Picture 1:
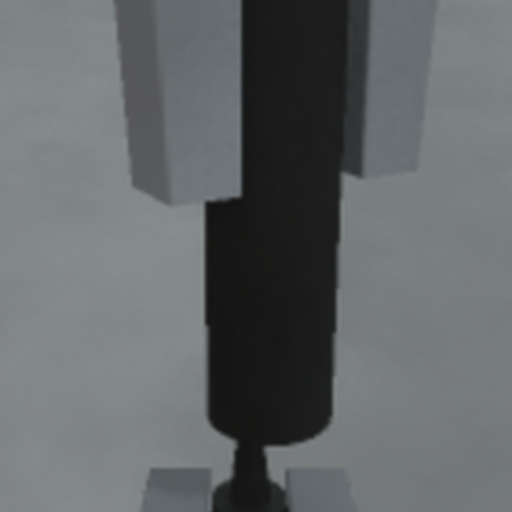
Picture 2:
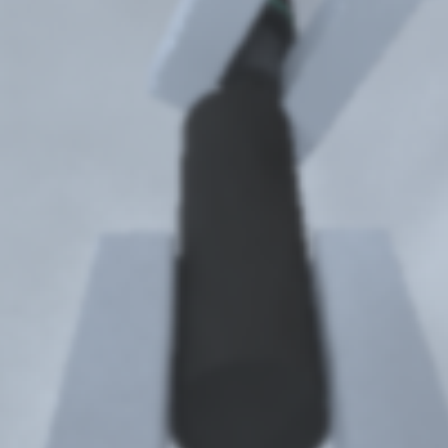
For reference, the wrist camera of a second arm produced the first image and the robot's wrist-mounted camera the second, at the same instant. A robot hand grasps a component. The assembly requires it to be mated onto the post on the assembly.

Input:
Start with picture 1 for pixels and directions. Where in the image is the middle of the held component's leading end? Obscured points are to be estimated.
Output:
[268, 415]
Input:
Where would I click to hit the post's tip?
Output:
[250, 431]
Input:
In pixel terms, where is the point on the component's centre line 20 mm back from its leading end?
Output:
[271, 254]
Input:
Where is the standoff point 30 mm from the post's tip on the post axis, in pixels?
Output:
[252, 183]
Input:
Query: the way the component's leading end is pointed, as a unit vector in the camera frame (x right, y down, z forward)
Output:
[0.00, 0.95, 0.31]
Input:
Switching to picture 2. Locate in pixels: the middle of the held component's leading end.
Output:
[237, 132]
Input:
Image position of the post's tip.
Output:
[252, 129]
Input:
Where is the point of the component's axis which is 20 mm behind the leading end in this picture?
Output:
[241, 225]
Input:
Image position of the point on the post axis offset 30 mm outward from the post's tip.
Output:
[262, 277]
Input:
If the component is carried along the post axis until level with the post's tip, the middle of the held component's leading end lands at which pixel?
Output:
[236, 124]
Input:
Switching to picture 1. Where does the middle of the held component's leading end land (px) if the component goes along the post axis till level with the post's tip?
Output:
[268, 429]
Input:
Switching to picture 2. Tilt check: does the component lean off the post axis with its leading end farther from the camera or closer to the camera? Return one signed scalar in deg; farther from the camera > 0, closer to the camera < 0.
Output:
0
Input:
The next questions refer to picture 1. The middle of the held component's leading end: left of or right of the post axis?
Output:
Right
